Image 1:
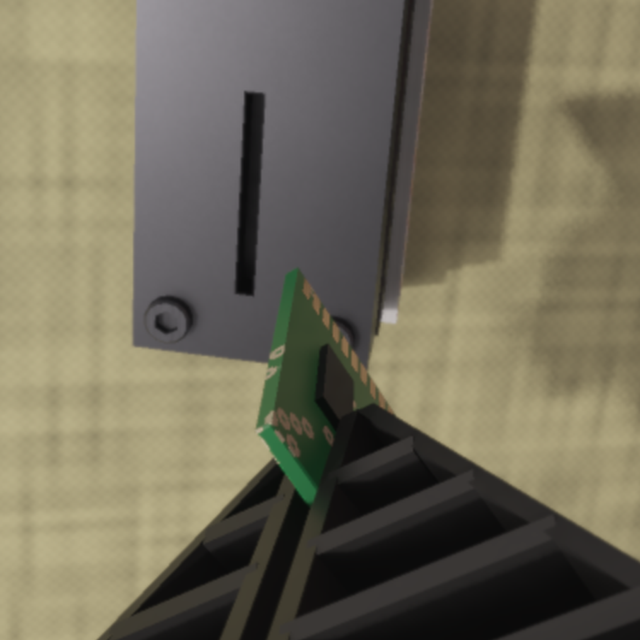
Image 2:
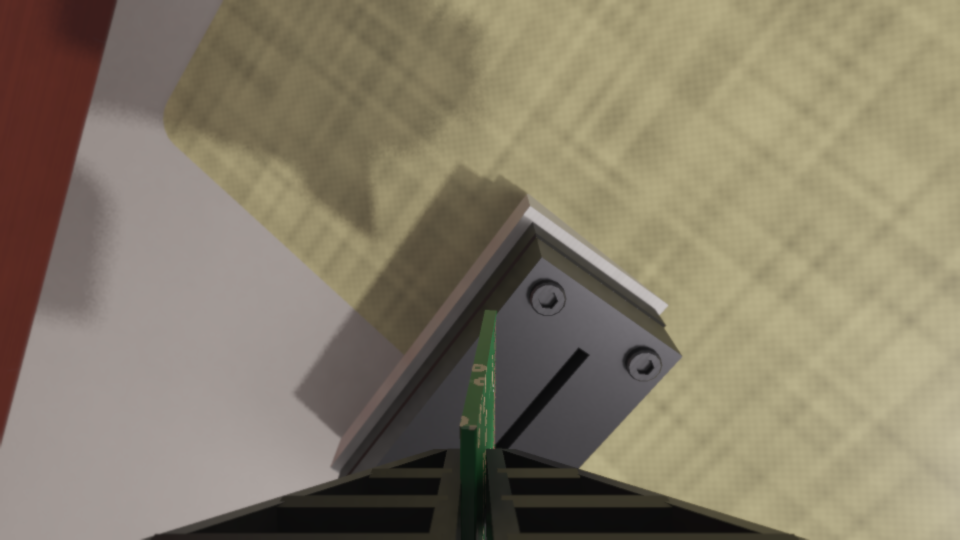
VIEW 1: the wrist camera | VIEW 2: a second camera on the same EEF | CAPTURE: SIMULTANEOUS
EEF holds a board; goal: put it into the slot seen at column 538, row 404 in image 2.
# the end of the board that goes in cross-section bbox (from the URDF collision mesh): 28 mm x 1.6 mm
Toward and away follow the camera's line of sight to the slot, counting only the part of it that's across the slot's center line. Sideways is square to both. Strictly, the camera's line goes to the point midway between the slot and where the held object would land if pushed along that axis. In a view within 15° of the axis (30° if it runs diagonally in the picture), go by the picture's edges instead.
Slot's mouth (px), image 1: [249, 197]
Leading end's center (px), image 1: [357, 368]
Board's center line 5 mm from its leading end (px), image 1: [356, 390]
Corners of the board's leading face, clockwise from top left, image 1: [285, 273], [298, 266], [424, 457], [412, 463]
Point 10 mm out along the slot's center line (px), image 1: [233, 222]
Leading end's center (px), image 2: [489, 398]
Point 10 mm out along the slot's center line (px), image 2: [542, 433]
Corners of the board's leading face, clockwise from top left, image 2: [485, 309], [496, 310], [494, 481], [483, 480]
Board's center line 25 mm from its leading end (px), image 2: [474, 505]
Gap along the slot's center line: 28.2 mm
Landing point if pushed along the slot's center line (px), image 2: [489, 321]
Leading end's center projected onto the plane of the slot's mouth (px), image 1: [379, 273]

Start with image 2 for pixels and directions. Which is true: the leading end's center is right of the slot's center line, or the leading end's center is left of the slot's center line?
Left

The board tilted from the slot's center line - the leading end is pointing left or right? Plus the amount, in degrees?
Right, 4°

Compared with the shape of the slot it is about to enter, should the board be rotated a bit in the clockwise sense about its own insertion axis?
Yes

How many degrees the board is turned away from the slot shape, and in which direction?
36° counterclockwise

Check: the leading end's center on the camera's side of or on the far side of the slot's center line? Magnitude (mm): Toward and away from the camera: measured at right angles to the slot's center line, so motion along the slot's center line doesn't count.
Camera's side, 18.9 mm

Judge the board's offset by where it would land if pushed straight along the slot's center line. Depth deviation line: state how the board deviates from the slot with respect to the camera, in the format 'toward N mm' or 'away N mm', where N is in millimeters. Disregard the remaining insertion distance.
toward 18.9 mm

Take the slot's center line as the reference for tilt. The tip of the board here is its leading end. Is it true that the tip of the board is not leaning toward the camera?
Yes

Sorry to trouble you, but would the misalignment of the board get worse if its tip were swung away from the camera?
Yes
